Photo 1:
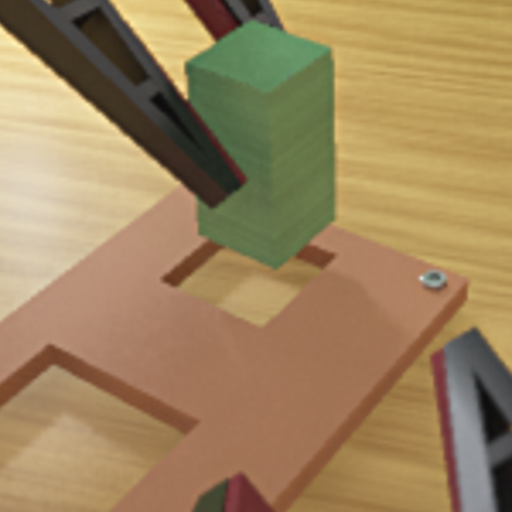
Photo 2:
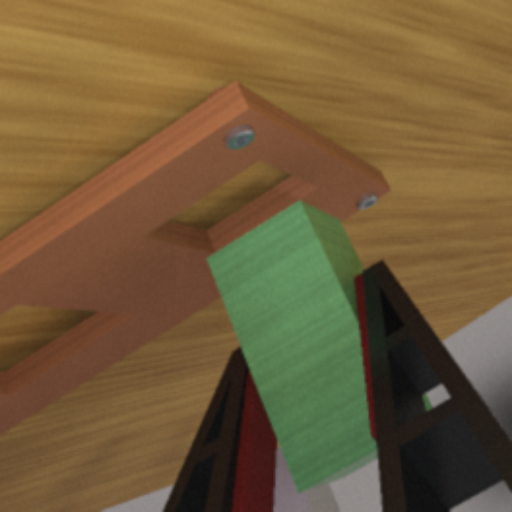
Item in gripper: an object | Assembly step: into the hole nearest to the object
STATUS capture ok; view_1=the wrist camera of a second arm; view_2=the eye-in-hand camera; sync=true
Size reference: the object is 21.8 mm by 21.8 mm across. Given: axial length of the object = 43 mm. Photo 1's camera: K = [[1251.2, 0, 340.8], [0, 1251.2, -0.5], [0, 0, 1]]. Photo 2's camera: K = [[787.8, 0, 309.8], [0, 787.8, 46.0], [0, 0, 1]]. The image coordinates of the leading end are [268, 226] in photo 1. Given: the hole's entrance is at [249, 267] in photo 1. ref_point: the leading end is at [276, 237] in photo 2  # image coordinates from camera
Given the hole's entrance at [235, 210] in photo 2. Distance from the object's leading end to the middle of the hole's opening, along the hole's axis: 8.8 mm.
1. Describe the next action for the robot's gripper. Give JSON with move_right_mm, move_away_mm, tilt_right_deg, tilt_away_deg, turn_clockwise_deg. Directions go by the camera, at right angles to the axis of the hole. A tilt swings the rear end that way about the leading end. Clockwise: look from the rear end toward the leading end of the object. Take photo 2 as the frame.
{"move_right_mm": -5.3, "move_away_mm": -0.1, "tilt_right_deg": 0, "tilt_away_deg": 0, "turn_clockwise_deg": -2}
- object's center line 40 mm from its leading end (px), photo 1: [260, 69]
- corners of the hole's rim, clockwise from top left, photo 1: [158, 280], [238, 214], [338, 255], [262, 327]
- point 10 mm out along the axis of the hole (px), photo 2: [254, 254]
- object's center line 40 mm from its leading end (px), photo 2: [364, 436]
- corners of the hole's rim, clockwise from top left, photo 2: [142, 237], [260, 160], [318, 187], [215, 253]
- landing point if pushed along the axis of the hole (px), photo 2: [259, 200]
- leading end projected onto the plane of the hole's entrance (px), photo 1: [269, 258]
